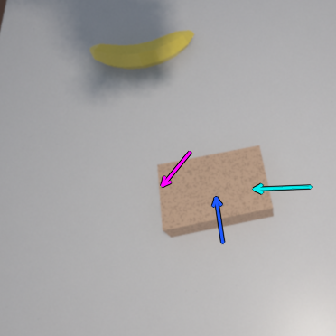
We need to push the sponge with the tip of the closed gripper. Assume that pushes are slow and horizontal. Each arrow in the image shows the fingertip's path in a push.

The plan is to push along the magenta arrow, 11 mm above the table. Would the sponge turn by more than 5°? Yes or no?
Yes
